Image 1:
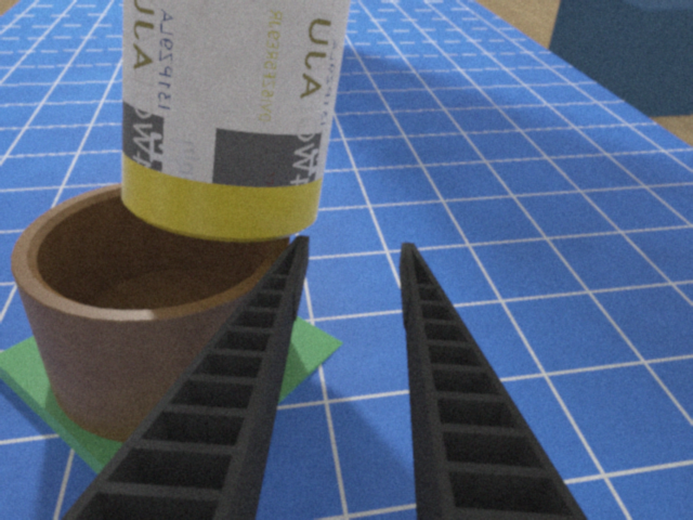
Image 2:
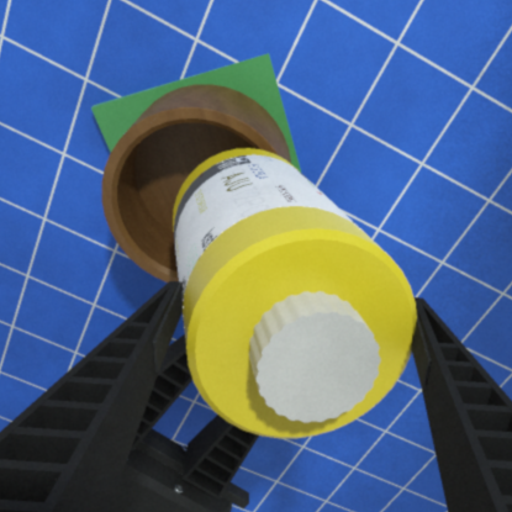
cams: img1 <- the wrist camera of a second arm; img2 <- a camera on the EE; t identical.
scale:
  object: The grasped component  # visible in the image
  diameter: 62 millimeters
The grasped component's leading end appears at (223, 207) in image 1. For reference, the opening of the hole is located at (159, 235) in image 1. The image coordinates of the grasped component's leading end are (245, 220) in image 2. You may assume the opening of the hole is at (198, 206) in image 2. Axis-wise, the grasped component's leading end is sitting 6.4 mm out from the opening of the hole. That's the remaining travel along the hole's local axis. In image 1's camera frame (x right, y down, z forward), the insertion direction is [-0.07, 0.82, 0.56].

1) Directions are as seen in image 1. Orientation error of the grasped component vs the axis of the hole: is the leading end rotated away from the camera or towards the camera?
towards
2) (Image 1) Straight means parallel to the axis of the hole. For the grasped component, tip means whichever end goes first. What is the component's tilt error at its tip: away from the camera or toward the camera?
The tip is off by 9° toward the camera.
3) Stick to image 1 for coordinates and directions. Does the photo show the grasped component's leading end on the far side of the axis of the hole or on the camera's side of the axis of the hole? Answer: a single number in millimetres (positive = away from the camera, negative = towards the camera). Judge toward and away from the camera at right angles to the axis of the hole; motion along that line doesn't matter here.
3.6
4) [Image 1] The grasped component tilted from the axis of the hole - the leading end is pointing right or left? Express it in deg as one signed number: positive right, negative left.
-8
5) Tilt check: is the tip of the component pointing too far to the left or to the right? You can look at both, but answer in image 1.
left
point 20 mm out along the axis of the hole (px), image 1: (151, 178)
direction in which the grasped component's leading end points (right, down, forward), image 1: [-0.17, 0.91, 0.39]
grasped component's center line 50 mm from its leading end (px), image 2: (265, 260)
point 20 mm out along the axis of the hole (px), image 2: (192, 224)
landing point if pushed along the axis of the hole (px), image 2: (246, 215)
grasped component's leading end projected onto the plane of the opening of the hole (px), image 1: (224, 223)
